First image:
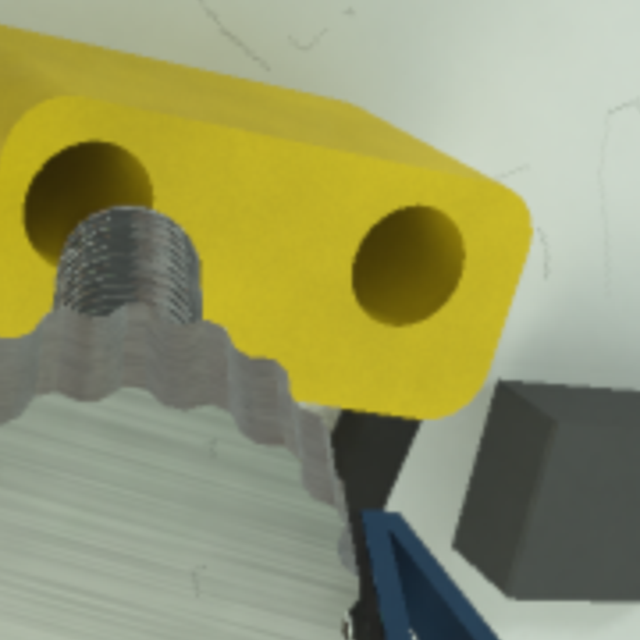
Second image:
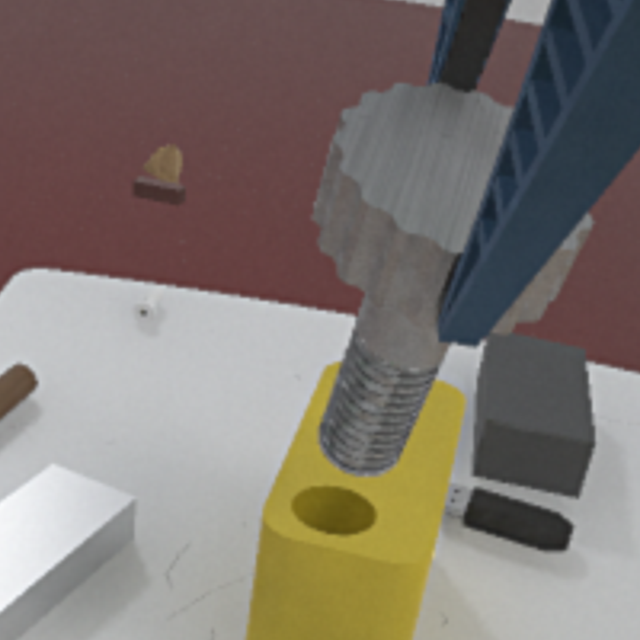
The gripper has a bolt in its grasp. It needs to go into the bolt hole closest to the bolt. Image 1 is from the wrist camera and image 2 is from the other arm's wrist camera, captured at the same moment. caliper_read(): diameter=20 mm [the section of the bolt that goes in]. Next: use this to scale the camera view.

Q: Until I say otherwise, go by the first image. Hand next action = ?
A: Tilt the bolt's tail end 21° to the right and 3° toward the top of the picture, pivoting on its tip. Move the bolt 0.0008 m to the right and 0.0029 m toward the top of the picture. Then slide it straight in.
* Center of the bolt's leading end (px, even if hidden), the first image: (129, 268)
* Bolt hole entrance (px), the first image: (89, 207)
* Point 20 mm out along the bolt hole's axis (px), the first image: (137, 250)
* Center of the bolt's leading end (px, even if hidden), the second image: (358, 443)
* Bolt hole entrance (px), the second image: (334, 509)
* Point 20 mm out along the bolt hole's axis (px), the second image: (346, 437)
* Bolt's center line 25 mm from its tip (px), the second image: (386, 373)
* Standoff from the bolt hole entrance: 0.0190 m
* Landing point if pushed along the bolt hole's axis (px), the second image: (346, 512)
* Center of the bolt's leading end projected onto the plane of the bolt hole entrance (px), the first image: (84, 227)
